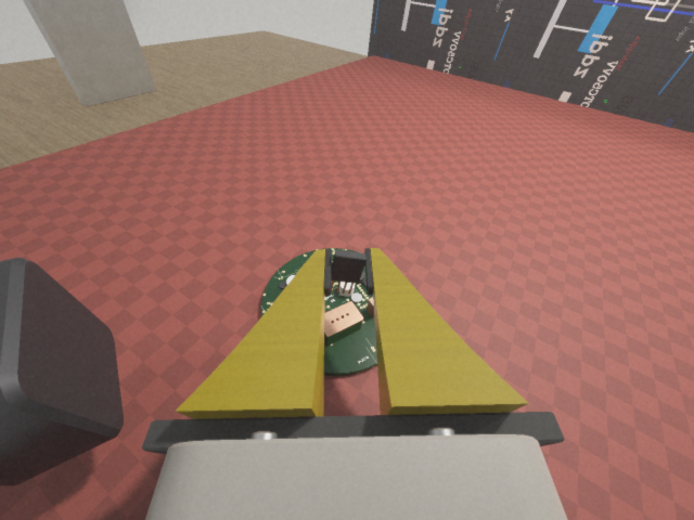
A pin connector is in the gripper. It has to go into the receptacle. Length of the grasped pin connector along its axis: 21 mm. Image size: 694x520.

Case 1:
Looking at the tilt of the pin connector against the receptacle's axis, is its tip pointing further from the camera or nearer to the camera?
Nearer

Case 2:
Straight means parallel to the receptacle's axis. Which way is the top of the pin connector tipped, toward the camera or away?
away

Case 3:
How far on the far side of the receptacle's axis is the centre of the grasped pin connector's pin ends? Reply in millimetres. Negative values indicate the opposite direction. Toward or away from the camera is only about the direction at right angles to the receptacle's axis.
2.6

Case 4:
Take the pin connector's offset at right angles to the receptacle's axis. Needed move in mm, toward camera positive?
2.6 mm

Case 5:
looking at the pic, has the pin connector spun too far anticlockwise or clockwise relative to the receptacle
clockwise

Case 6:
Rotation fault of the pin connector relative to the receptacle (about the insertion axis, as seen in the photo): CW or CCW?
CW

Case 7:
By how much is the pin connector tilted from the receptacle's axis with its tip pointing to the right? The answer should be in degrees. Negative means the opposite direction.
-6

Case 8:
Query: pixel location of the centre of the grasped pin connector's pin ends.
[340, 292]

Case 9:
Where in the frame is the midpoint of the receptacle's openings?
[340, 318]

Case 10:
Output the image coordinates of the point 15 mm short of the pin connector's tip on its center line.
[347, 266]

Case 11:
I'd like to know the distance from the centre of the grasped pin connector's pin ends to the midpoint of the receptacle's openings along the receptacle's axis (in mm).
15.3 mm

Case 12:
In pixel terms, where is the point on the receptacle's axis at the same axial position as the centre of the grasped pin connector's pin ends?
[342, 297]

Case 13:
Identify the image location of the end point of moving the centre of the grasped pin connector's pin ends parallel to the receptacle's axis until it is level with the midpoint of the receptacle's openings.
[337, 312]

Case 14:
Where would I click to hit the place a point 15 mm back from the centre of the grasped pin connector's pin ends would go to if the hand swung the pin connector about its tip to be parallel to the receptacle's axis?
[342, 267]
